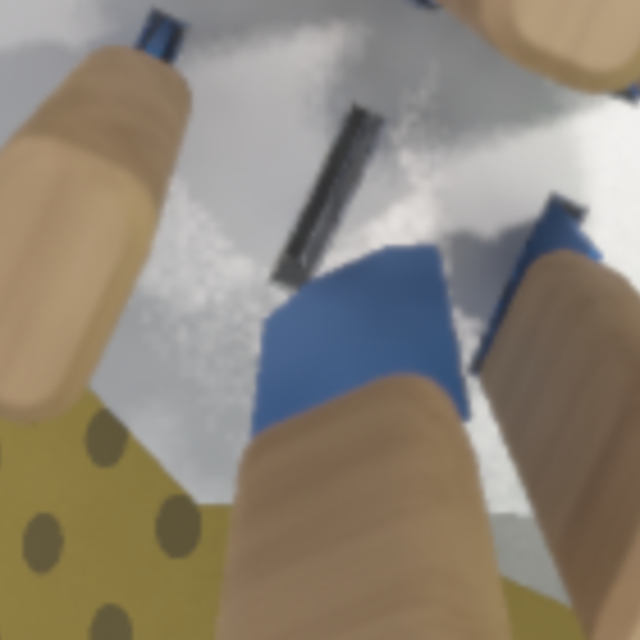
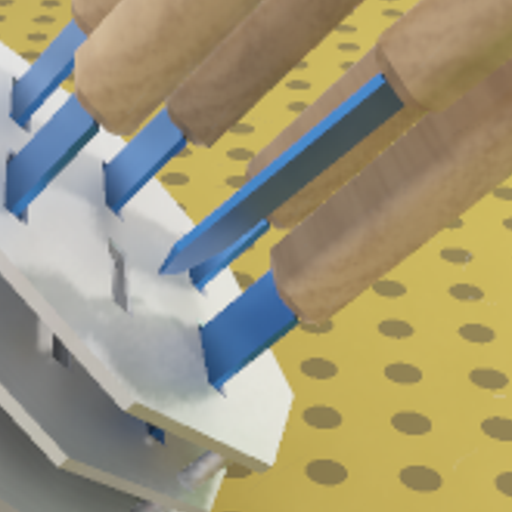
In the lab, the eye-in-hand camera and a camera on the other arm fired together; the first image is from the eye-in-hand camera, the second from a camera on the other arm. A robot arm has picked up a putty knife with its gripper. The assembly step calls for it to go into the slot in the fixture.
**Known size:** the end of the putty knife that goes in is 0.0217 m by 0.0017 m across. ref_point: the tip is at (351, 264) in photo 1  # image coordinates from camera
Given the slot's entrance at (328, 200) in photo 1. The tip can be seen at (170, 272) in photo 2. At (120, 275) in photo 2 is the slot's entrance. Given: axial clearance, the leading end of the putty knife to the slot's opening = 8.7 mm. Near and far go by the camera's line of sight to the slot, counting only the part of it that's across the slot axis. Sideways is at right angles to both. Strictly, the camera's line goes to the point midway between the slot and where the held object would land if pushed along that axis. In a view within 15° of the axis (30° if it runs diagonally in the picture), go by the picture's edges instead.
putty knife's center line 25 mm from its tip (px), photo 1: (354, 345)
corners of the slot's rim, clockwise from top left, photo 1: (354, 105), (385, 119), (303, 294), (272, 280)
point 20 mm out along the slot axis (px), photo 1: (336, 236)
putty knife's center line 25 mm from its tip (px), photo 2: (272, 188)
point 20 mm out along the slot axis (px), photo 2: (195, 205)
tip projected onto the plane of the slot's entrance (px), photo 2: (137, 301)
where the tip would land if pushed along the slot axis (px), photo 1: (347, 247)

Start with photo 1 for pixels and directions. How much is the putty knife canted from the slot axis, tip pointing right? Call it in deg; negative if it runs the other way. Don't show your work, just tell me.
3

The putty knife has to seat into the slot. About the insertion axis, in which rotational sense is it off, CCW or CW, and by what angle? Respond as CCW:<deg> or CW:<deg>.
CW:40

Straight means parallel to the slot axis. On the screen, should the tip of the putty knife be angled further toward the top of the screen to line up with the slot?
No

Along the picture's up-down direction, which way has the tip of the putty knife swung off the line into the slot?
Upward

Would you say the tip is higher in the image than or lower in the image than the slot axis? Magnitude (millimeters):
6.0 mm lower

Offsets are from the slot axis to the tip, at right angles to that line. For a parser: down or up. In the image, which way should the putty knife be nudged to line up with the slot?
up

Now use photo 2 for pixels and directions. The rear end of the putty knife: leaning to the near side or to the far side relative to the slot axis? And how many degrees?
6° to the near side

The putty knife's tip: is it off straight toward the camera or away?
Away, by 6°.
